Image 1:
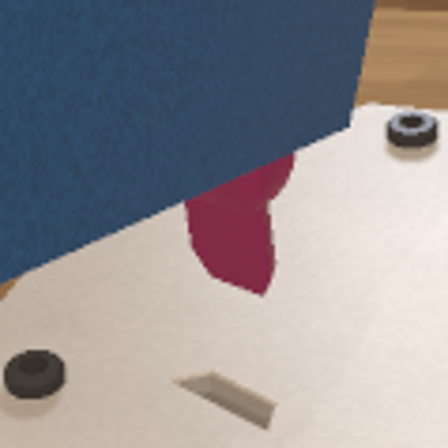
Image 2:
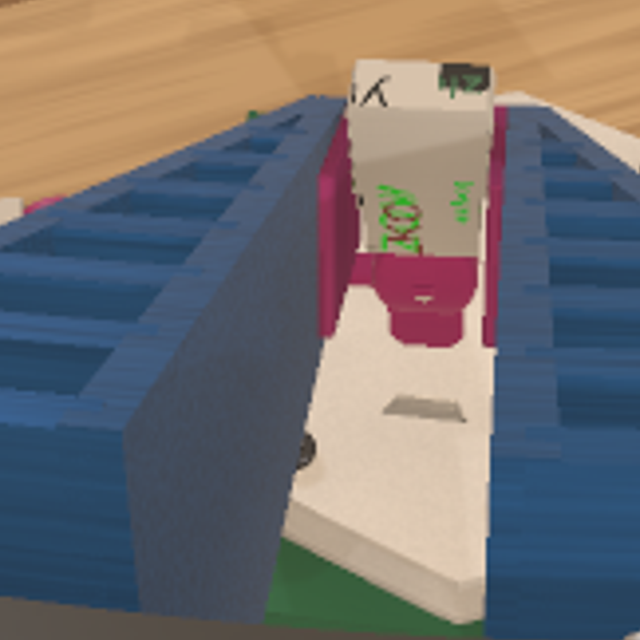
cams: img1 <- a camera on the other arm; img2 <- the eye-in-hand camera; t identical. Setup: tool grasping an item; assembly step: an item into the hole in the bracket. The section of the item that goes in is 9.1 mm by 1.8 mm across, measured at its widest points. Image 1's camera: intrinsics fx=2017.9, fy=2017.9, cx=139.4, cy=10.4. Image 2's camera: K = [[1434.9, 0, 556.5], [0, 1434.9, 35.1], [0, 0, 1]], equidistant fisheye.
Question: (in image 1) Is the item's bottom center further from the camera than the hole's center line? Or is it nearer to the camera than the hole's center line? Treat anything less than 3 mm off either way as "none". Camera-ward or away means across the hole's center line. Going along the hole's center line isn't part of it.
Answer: none
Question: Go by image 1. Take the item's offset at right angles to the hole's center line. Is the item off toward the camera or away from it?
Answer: away
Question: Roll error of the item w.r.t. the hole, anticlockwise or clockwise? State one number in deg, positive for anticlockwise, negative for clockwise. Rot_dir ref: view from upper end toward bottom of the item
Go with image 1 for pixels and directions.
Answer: 3.3
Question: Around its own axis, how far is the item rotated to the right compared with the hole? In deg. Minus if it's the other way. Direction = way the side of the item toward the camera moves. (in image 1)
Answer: 3.3
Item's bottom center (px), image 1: [241, 283]
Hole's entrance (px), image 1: [229, 395]
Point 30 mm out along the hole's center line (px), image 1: [202, 95]
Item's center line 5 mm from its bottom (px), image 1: [235, 235]
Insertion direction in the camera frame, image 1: [0.09, 0.90, 0.43]
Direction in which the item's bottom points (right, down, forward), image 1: [0.14, 0.88, 0.45]
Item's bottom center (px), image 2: [427, 342]
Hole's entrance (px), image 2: [425, 407]
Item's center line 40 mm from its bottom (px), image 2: [422, 120]
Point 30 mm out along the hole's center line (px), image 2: [426, 255]
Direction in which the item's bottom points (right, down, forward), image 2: [-0.05, 0.73, 0.68]
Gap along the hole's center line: 10.2 mm
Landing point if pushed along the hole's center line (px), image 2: [427, 390]
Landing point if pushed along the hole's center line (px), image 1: [249, 380]
